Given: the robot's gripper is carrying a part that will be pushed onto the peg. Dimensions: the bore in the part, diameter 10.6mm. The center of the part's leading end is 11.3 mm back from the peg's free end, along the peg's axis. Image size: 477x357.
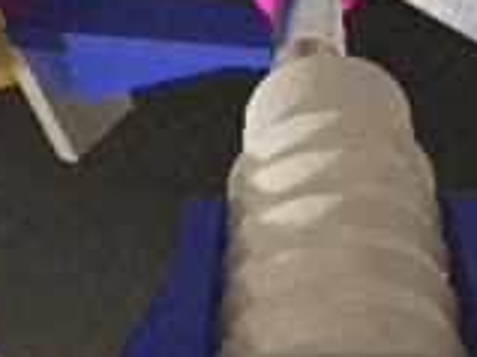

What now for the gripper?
Shift the part 2 mm left and 1 mm away from the camera. Then slide it straight on.
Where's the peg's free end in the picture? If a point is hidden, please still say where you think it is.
[308, 80]
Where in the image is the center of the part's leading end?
[327, 123]
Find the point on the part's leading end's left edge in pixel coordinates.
[246, 127]
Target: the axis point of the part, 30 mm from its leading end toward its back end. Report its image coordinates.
[337, 316]
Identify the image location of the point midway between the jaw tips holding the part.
[332, 212]
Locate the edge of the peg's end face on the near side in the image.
[307, 59]
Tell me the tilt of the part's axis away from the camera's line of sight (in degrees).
37 degrees
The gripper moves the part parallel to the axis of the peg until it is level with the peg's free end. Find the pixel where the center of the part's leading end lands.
[324, 72]
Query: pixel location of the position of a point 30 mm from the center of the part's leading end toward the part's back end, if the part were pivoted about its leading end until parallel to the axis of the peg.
[337, 315]
